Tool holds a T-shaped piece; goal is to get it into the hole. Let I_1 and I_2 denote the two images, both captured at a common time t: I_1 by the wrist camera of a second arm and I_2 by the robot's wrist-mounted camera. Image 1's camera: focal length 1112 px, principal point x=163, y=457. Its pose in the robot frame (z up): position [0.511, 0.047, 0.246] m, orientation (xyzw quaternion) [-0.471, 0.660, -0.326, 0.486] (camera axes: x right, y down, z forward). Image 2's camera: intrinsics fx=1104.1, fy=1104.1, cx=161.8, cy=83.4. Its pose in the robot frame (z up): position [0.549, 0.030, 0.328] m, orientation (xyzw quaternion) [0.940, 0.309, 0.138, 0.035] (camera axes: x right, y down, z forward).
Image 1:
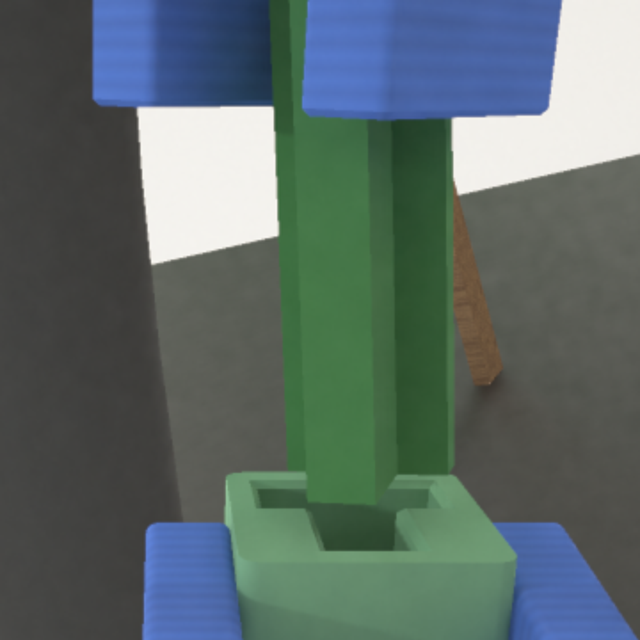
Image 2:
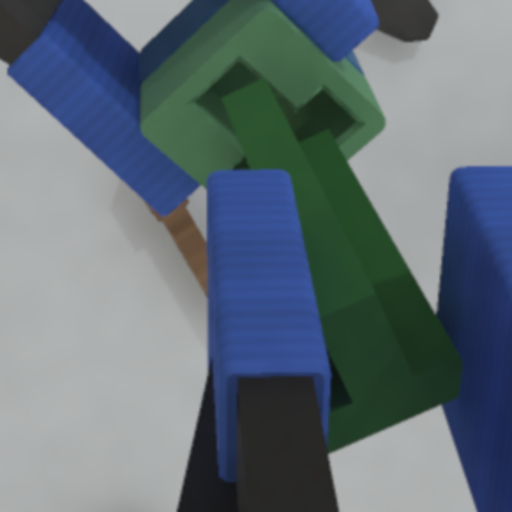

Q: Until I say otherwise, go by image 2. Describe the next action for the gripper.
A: Tilt the T-shaped piece's back end 6 degrees to the left and 2 degrees nearer to the camera, pivoting on its leading end. Twist it 21 degrees anticlockwise, as seen from its back end. Then push it straight in.
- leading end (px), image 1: x=359, y=481
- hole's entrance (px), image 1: x=357, y=512
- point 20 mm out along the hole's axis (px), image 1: x=371, y=277
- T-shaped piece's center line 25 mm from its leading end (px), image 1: x=351, y=176
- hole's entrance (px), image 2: x=263, y=125
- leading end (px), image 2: x=265, y=135
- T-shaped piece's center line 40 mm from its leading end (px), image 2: x=368, y=359
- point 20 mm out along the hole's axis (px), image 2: x=285, y=214
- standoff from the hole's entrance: 2.9 mm
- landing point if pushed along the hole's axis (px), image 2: x=262, y=124
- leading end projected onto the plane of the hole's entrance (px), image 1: x=357, y=513
